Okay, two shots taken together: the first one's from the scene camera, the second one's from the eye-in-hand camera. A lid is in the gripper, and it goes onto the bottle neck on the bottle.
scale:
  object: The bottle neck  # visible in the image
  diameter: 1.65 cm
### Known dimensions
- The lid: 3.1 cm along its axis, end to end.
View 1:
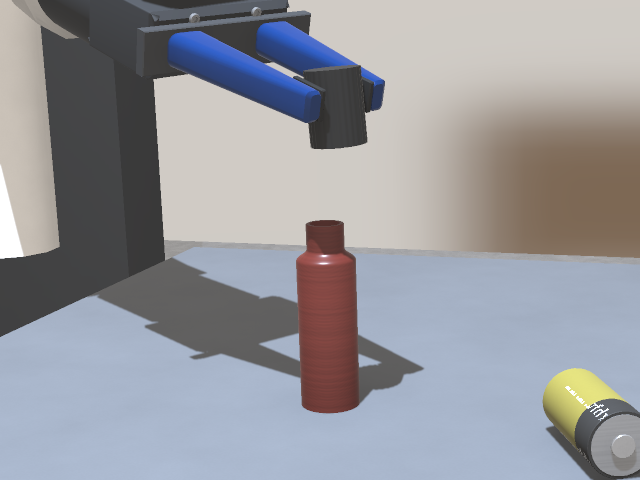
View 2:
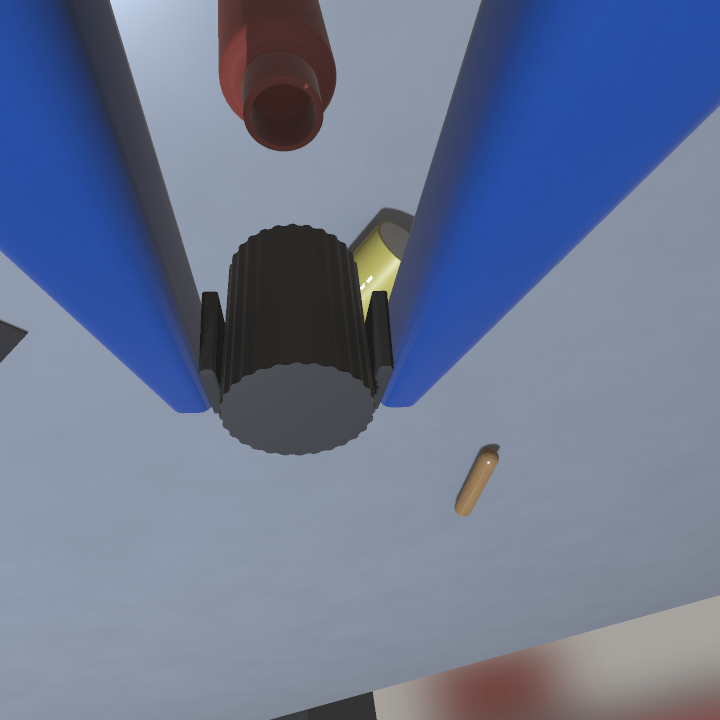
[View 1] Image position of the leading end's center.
(339, 144)
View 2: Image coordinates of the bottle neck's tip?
(283, 116)
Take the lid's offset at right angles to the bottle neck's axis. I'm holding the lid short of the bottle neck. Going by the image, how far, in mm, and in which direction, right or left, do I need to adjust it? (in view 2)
2.0 mm, right
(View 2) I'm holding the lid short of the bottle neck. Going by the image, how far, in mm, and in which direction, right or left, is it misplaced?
2.0 mm, left
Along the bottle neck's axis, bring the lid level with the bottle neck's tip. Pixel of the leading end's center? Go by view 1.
(341, 227)
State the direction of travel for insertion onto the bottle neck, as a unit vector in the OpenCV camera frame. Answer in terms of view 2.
[-0.15, -0.77, 0.62]
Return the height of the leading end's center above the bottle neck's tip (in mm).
34.7
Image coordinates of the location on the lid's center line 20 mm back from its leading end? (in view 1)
(334, 96)
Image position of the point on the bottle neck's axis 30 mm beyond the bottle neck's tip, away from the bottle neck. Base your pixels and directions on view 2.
(296, 205)
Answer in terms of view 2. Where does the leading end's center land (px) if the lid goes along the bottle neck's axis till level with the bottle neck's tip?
(281, 168)
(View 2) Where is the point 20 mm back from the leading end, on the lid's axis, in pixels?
(296, 357)
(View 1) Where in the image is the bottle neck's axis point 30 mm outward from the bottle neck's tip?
(322, 153)
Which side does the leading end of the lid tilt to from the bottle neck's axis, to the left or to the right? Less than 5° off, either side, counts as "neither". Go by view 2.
neither
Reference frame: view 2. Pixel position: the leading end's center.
(294, 276)
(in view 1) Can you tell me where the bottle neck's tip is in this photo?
(324, 223)
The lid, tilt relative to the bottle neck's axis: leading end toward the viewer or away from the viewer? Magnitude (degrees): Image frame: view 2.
2° away
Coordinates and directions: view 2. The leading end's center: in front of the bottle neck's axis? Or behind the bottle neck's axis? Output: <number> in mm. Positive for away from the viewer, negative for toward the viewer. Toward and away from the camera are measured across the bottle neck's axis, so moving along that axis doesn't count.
+12.1
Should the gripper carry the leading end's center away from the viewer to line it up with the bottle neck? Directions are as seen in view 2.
no
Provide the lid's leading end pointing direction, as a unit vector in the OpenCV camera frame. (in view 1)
[0.10, 0.97, 0.22]
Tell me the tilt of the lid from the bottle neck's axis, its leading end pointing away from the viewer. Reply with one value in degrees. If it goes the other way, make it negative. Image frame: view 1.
+1
